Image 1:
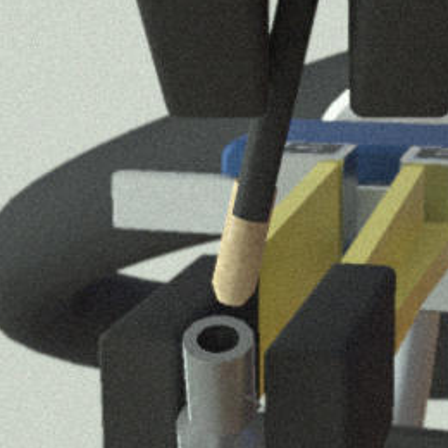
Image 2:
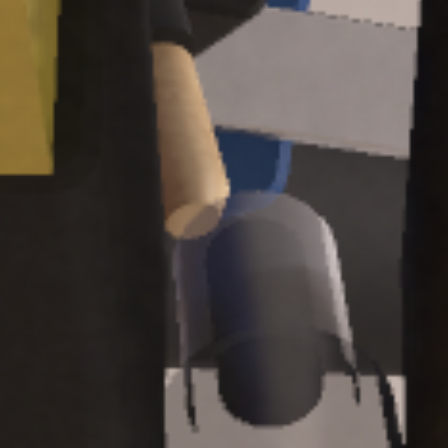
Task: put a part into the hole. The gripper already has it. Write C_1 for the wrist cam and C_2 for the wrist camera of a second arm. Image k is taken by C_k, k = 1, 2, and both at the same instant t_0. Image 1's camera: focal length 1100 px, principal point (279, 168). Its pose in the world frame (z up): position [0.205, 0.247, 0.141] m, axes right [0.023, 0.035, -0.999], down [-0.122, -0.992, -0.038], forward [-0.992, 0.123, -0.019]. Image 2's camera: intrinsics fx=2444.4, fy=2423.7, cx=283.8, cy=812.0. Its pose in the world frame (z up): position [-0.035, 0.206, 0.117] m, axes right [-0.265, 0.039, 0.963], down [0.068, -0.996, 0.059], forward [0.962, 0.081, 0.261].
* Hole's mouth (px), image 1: (218, 338)
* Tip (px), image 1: (230, 299)
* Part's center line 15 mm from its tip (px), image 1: (260, 167)
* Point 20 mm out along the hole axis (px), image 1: (209, 190)
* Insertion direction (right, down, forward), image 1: [0.01, 0.85, 0.52]
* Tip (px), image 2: (193, 220)
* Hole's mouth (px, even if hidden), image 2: (255, 261)
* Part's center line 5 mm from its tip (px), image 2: (173, 146)
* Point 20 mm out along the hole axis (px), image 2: (228, 52)
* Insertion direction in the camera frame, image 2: [0.08, 0.73, -0.68]
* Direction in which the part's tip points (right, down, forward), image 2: [0.23, 0.89, -0.39]
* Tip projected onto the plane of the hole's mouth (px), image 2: (203, 314)
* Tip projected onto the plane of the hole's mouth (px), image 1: (233, 359)

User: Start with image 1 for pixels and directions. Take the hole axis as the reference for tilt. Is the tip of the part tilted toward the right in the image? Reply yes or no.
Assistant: no

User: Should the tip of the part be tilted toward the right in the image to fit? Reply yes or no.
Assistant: yes

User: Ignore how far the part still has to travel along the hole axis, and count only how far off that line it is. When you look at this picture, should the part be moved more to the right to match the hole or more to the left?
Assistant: left

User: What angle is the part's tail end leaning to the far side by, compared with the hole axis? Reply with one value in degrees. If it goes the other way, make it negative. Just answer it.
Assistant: 15

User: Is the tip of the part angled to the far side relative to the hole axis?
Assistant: No

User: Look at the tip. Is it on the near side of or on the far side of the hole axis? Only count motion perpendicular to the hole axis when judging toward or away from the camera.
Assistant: Near side
